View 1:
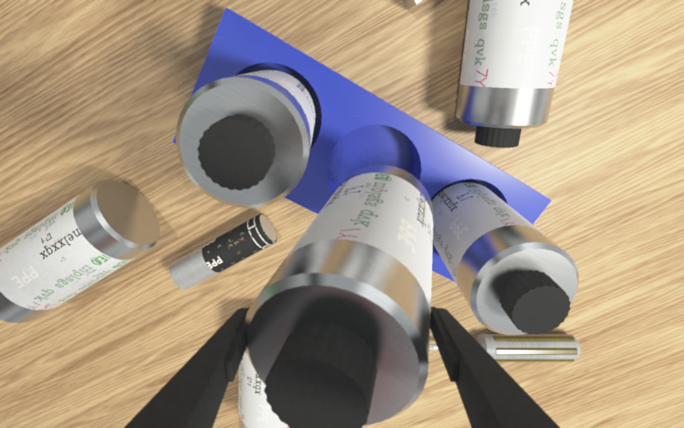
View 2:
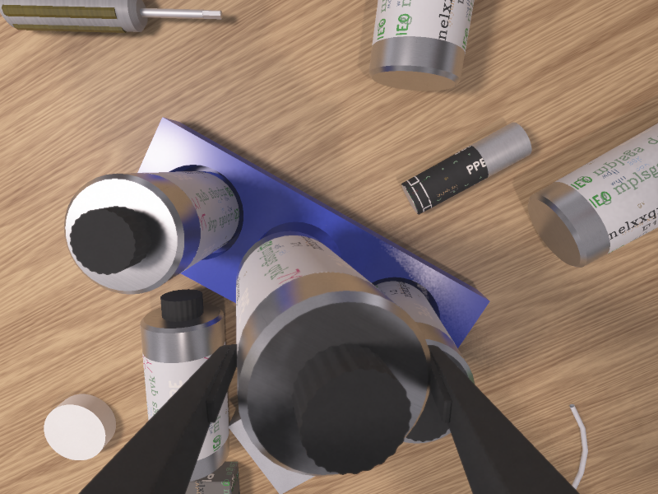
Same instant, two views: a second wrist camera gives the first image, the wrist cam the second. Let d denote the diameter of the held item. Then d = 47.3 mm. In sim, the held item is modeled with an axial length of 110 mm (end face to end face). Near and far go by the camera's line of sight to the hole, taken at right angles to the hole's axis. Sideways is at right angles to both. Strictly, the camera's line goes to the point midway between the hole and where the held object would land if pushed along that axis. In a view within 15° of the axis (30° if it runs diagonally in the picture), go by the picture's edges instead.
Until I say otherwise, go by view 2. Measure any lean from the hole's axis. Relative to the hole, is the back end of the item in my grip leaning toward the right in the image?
Yes
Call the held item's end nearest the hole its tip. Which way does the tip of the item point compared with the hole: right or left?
Left
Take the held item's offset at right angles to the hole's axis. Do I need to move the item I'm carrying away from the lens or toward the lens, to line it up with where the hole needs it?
I need to move it away from the lens.
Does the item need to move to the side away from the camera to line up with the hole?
Yes
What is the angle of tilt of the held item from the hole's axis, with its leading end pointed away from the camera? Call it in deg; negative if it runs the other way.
7.3
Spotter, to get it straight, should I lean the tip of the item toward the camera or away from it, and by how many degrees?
Toward the camera, 7.3°
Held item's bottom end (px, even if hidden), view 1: (382, 212)
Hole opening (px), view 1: (374, 172)
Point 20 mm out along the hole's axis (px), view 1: (378, 182)
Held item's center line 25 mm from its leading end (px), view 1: (374, 234)
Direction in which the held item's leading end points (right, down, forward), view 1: [0.23, -0.38, 0.90]
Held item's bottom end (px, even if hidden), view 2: (288, 280)
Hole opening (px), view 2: (296, 268)
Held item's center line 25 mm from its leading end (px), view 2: (296, 296)
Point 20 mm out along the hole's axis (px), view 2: (292, 277)
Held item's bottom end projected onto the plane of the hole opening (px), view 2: (299, 258)
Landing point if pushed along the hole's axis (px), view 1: (371, 182)
